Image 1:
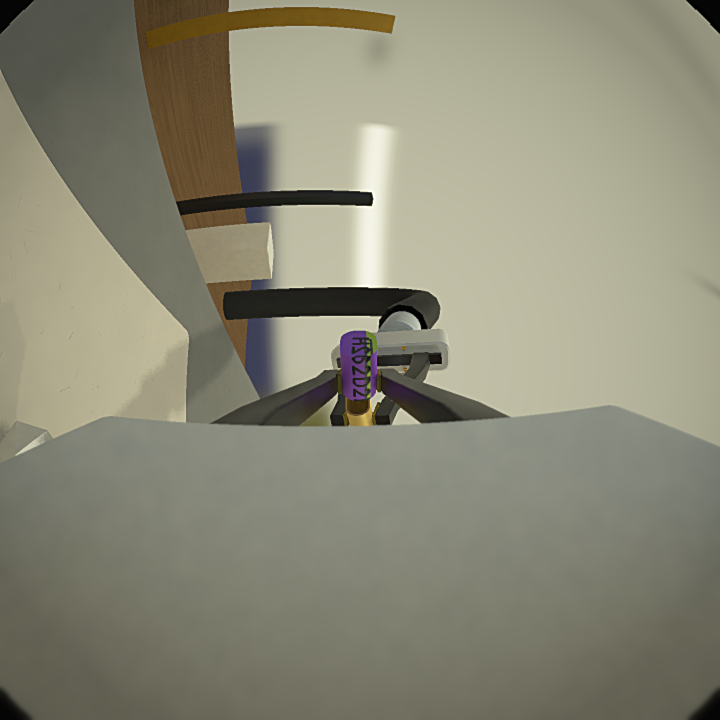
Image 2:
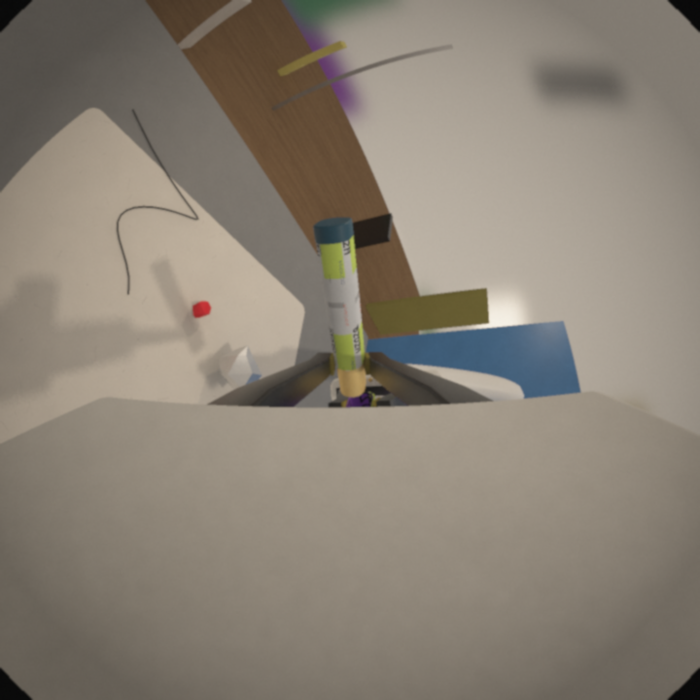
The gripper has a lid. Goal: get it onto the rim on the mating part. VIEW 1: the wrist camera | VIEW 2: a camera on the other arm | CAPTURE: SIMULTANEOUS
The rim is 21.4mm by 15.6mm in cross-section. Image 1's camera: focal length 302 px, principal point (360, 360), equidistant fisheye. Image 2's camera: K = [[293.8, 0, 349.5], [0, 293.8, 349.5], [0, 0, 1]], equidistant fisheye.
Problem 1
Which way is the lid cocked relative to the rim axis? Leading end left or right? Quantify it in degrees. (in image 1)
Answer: left, 8 deg
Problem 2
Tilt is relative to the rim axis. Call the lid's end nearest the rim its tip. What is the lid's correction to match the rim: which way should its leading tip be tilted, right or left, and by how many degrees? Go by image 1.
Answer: Right, 8 degrees
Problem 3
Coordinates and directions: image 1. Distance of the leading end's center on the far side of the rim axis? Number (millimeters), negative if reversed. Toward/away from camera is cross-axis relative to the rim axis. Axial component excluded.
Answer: -1.0
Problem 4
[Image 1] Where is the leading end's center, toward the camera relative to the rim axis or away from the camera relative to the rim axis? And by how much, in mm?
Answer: toward, 1.0 mm
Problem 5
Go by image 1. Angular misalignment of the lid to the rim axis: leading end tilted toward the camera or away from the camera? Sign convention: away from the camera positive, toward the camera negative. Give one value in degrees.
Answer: -6
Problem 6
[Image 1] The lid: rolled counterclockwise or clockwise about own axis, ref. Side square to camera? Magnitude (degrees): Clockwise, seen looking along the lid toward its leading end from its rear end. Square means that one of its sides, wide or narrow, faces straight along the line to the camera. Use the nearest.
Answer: 0 deg
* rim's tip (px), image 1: (357, 401)
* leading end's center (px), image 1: (359, 386)
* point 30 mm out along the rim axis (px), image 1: (350, 369)
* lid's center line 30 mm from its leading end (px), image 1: (358, 344)
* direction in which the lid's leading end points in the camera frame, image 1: [0.01, 0.79, 0.61]
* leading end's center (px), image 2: (360, 401)
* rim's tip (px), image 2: (353, 385)
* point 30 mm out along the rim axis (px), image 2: (357, 415)
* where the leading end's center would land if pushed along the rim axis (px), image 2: (358, 385)
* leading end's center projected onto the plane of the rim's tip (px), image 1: (362, 401)
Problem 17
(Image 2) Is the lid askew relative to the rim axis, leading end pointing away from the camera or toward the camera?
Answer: away
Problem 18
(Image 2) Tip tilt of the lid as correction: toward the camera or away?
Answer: As correction, the tip should be tilted 9° toward the camera.
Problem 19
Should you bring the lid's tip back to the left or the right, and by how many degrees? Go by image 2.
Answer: The right, 5°
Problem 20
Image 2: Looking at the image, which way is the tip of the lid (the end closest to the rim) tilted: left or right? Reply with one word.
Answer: left
